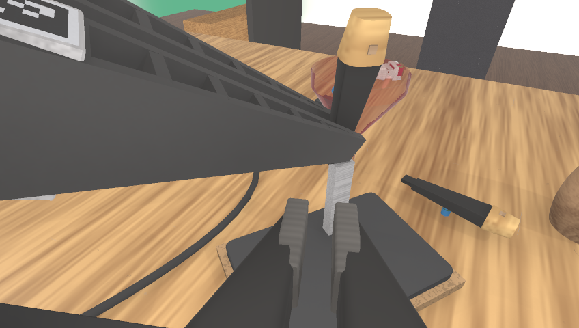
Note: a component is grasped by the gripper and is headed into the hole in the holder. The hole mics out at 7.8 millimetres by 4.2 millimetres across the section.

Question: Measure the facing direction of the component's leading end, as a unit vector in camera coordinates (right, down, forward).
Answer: [-0.07, 0.69, 0.72]
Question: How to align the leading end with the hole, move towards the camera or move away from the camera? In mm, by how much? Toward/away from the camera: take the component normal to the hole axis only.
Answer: 2.6 mm away
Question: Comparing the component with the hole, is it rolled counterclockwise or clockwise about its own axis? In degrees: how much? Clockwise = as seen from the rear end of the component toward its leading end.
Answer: Unclear from this view: somewhere between 31 degrees clockwise and 2 degrees clockwise. A closer look or another angle would help.
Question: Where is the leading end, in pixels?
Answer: (333, 161)
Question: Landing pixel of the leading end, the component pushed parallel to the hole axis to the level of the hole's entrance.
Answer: (332, 163)
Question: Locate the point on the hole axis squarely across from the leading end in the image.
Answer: (342, 159)
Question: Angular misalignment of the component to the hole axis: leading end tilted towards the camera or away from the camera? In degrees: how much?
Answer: 9 degrees away
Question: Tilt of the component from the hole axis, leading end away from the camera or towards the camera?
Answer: away
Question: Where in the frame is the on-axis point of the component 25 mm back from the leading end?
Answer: (344, 118)
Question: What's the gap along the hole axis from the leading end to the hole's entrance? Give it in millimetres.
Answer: 1.2 mm
